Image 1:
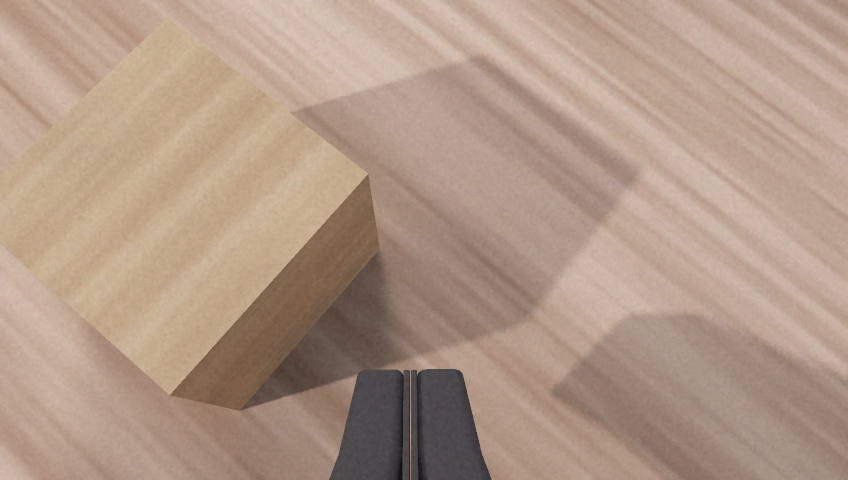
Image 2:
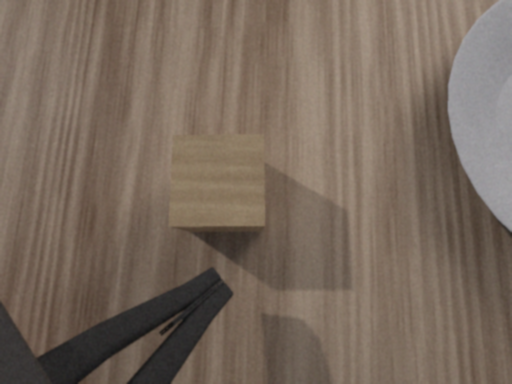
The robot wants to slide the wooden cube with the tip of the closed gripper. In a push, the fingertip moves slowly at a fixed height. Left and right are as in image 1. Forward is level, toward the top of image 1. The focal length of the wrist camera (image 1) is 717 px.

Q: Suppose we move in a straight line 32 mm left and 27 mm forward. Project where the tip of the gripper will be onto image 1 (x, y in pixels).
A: (250, 272)

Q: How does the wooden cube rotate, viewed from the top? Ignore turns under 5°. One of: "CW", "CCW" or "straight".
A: straight

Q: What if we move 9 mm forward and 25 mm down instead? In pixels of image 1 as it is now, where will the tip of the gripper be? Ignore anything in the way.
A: (408, 375)

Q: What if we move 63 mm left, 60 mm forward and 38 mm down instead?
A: (172, 183)

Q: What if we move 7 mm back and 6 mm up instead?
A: (412, 448)

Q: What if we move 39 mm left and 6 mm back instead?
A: (204, 441)
